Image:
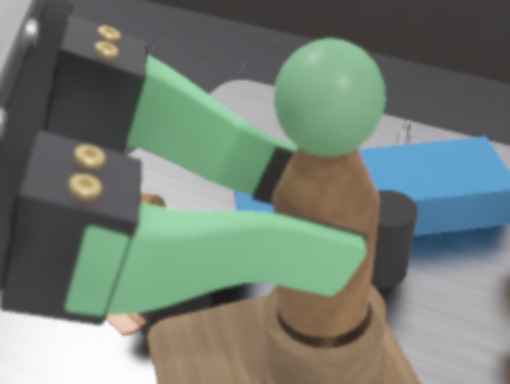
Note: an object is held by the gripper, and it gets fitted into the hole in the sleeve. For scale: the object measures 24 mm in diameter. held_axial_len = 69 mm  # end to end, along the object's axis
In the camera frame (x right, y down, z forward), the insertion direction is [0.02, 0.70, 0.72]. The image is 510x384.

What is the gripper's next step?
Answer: It's lined up and straight, so slide it straight in.

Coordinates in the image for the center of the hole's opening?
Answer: (324, 310)

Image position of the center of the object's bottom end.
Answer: (322, 303)

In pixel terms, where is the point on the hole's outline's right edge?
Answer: (372, 312)

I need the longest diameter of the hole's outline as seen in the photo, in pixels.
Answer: 96 px

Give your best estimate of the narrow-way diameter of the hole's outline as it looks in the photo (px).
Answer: 71 px

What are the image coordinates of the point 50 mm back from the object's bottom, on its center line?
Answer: (327, 137)

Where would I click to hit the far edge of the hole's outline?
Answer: (325, 277)

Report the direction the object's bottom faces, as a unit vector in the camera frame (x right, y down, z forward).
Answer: [0.02, 0.70, 0.72]

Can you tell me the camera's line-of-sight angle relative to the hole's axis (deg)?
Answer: 42°

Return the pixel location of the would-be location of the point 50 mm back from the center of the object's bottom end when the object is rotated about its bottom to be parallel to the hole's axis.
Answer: (326, 137)

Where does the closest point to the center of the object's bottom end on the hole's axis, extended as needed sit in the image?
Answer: (324, 304)

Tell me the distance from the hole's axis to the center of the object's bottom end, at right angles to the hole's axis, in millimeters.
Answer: 0.7 mm
